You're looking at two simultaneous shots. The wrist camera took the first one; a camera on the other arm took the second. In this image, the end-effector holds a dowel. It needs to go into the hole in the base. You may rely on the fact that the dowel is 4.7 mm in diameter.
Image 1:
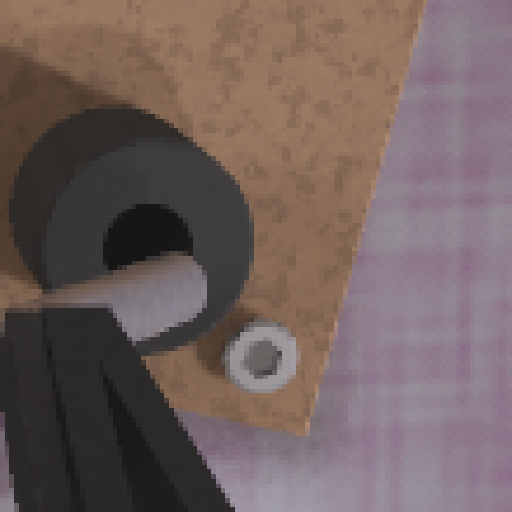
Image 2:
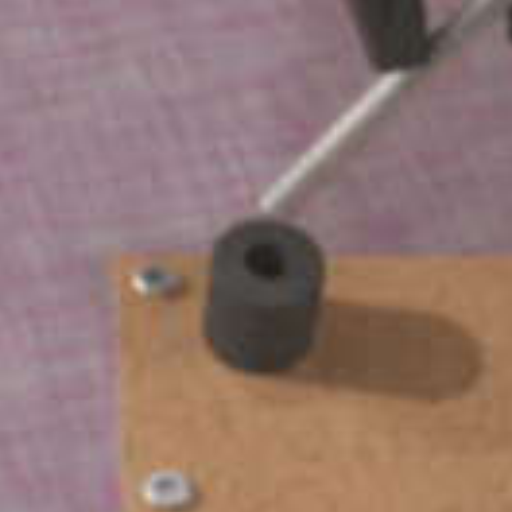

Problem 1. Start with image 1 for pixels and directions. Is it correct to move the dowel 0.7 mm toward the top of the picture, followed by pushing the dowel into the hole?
No. Tilt the dowel's tail end 34° to the right, pivoting on its leading end. Then make that move, and guide it straight in.

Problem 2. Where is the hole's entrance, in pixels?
(147, 248)

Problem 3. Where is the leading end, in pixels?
(178, 286)

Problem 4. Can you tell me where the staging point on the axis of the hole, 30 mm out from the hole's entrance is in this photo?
(241, 349)

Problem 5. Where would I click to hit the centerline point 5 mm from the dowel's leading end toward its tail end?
(146, 298)

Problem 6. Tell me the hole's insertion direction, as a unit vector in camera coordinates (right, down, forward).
[-0.09, -0.25, 0.97]

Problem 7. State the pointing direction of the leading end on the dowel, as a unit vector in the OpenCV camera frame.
[0.49, -0.18, 0.85]

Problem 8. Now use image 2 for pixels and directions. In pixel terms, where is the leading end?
(271, 211)

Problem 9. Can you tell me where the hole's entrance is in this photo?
(268, 260)

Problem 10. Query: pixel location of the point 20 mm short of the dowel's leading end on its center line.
(374, 110)

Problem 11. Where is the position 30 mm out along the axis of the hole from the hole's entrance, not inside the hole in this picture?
(293, 100)

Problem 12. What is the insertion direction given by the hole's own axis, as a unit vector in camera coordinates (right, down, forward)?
[-0.02, 0.60, 0.80]

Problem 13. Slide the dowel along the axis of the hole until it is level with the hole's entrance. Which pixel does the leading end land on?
(264, 257)

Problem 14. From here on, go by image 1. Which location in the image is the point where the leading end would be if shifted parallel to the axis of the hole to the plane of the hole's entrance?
(152, 258)

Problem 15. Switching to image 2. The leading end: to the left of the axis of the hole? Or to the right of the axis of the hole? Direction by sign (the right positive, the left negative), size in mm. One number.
-0.6
